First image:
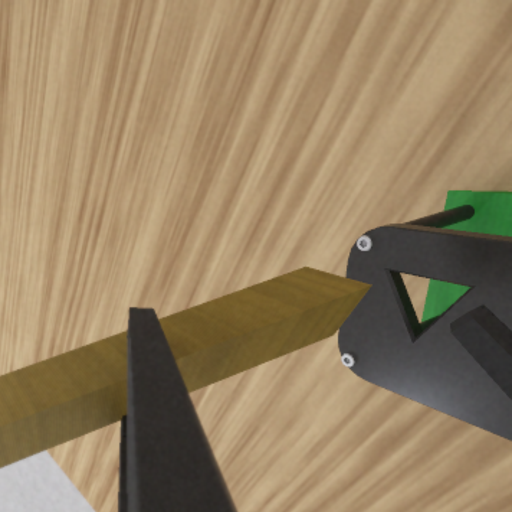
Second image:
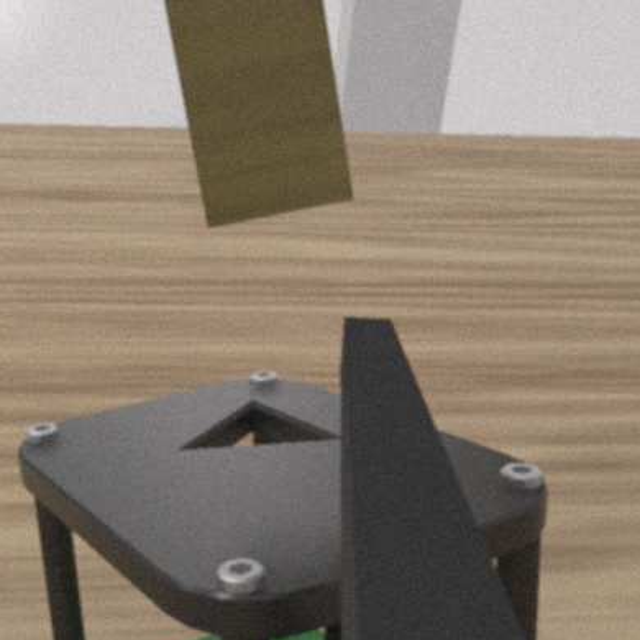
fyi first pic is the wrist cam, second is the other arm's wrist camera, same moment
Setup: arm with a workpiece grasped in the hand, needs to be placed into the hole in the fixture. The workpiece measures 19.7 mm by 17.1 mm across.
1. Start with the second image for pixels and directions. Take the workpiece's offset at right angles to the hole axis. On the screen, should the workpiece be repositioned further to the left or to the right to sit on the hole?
It should be repositioned further to the left.
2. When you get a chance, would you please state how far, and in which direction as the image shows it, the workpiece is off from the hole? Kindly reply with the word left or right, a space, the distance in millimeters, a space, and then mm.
right 4.1 mm
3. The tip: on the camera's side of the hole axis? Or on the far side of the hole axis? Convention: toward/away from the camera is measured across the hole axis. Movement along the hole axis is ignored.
Far side
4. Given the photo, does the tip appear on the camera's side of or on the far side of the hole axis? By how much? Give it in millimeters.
Far side, 7.6 mm
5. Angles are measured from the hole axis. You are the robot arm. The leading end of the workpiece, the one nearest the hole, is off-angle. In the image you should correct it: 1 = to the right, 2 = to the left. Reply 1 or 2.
2
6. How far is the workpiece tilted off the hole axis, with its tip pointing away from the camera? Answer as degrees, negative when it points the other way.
-1.9
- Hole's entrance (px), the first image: [421, 299]
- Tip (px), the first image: [335, 296]
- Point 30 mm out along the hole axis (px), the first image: [344, 329]
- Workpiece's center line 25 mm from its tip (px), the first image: [253, 327]
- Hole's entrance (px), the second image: [258, 428]
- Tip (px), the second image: [277, 211]
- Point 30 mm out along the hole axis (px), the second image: [246, 213]
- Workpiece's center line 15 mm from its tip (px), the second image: [257, 100]
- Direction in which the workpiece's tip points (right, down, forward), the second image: [0.19, 0.95, 0.25]
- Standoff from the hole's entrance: 29.2 mm
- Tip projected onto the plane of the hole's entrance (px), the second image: [285, 409]
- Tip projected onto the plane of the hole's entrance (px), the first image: [411, 269]
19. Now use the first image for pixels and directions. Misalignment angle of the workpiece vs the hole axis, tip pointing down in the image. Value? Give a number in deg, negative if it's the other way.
-1.0
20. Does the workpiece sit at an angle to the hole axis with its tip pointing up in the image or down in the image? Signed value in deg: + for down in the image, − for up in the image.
-1.0
